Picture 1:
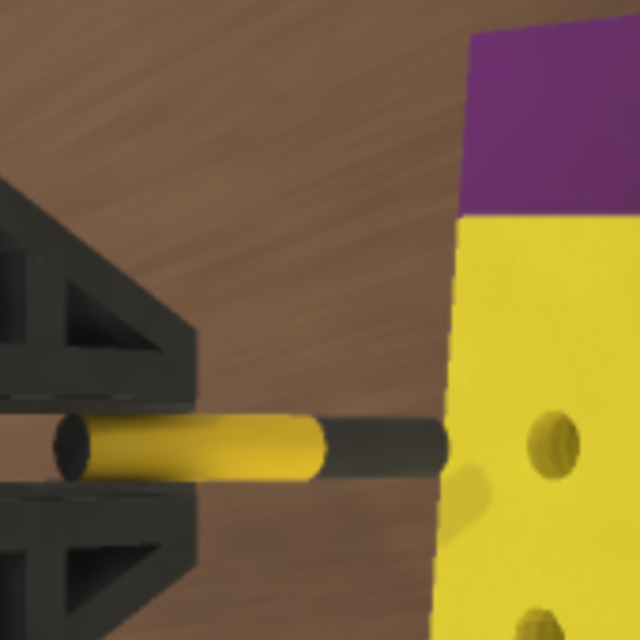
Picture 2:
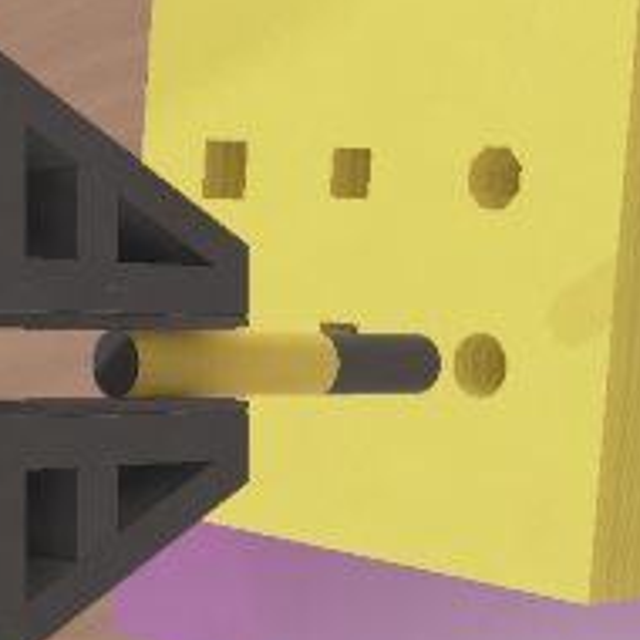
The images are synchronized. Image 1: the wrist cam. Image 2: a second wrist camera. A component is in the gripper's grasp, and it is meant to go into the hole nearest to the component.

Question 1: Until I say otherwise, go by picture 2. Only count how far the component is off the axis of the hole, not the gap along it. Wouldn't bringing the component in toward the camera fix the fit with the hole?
No

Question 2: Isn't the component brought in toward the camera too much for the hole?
Yes
